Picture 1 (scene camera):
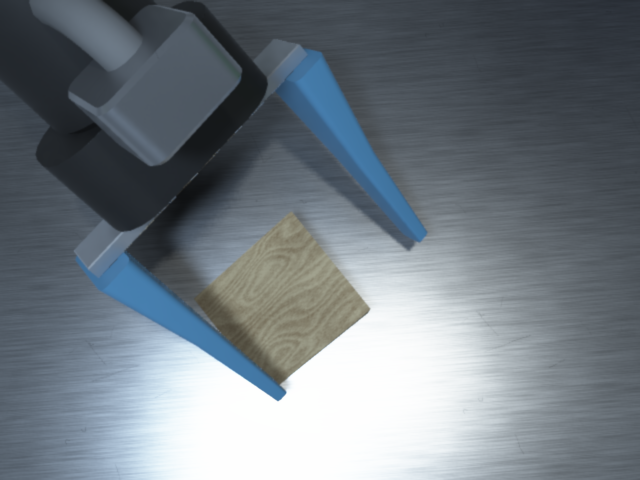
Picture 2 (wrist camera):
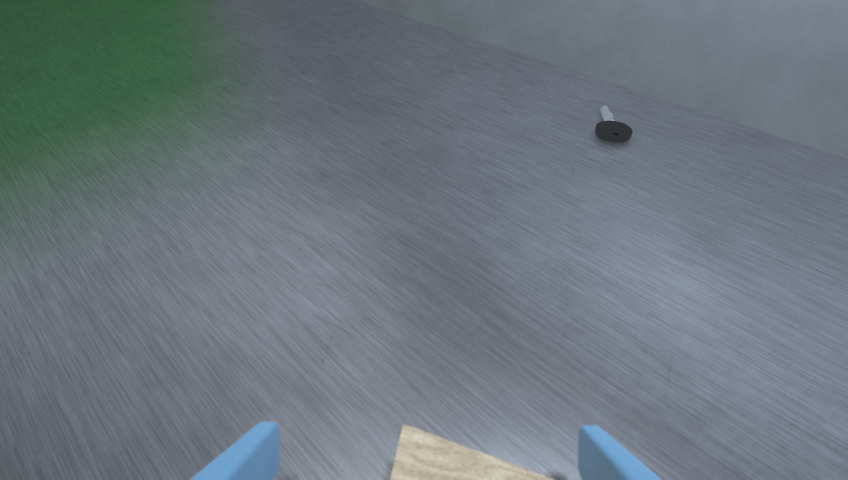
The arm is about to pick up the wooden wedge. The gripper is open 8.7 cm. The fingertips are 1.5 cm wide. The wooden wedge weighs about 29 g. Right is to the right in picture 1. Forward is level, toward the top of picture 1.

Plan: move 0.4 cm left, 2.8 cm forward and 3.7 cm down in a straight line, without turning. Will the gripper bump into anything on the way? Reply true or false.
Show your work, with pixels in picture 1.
Path of the gripper's tip: [347, 311] to [337, 261]
Height above the table: 2.5 cm to -1.2 cm
After 1.7 cm, a finger hits the wooden wedge at [273, 358].
Answer: true
